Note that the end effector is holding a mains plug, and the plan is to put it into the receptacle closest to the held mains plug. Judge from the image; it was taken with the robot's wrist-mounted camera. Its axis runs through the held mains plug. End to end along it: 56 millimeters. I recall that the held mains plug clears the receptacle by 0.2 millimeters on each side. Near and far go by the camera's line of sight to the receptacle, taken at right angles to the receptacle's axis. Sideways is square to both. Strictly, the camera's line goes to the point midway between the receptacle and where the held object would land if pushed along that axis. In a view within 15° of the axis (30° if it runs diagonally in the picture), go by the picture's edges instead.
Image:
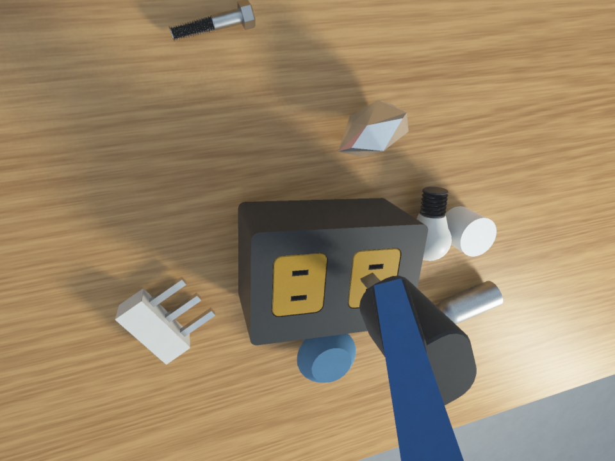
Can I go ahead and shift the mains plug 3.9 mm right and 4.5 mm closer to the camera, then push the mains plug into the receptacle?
No. That move goes the wrong way. Roll the mains plug 25 degrees clockwise, as seen from its tail end. Shift the mains plug 3.9 mm right and 4.5 mm farther from the camera. Then guide it straight in.
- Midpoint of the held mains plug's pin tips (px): (370, 287)
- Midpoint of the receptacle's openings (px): (374, 278)
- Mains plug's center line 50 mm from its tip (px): (432, 359)
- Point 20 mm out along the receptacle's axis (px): (394, 300)
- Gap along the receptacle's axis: 8.4 mm
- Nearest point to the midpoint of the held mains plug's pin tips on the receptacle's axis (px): (382, 287)
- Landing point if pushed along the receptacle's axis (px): (362, 278)
